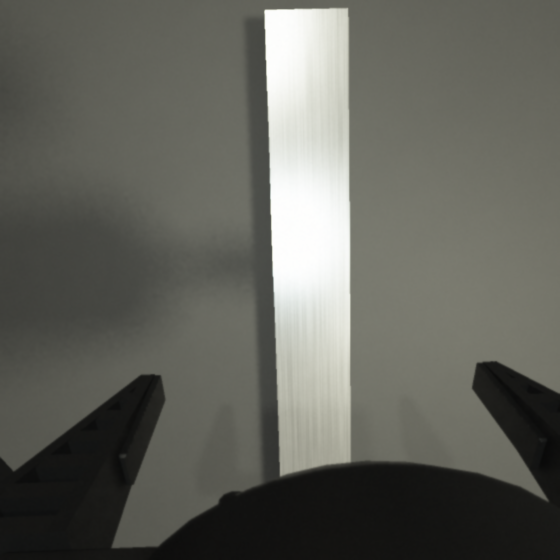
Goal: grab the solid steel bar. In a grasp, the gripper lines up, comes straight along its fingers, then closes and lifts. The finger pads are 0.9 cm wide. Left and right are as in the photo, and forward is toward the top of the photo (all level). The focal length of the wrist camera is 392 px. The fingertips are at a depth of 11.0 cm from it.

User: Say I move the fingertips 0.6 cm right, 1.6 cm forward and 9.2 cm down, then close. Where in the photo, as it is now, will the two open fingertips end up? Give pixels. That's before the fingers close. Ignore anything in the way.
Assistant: (225, 282) and (397, 276)

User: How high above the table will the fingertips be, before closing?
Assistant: 0.8 cm

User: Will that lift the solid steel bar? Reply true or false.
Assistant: true
